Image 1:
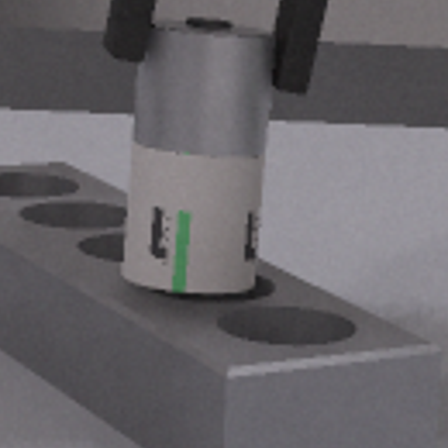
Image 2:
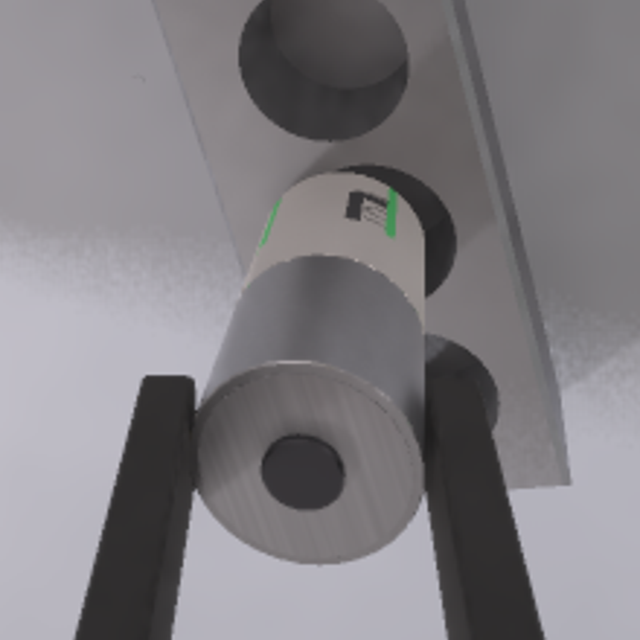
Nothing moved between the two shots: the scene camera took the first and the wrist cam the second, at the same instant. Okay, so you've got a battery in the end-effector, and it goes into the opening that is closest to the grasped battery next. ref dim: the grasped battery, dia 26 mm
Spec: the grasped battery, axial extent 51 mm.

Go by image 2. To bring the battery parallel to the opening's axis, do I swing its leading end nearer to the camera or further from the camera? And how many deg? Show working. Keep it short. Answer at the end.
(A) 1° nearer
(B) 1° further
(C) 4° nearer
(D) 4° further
If it were straight, the battery would be seen about 32° from end-on
It's seen about 28° from end-on
Its rear end leans 32 - 28 = 4° nearer to the camera, so its leading end points further from the camera
=> C
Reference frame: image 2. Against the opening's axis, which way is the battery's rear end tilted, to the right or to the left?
Right
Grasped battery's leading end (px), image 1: (188, 281)
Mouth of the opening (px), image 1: (209, 284)
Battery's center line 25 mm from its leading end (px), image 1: (198, 155)
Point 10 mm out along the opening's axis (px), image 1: (211, 235)
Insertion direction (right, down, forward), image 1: [-0.06, 0.96, 0.28]
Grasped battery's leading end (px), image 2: (343, 246)
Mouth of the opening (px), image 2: (373, 239)
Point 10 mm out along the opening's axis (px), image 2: (366, 273)
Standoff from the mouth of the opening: 1.1 mm
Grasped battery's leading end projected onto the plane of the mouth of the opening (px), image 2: (344, 242)
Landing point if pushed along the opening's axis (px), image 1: (188, 286)
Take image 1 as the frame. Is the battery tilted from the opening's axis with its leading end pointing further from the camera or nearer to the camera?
Nearer
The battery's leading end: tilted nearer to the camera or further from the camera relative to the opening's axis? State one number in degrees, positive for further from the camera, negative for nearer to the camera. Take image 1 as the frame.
-4
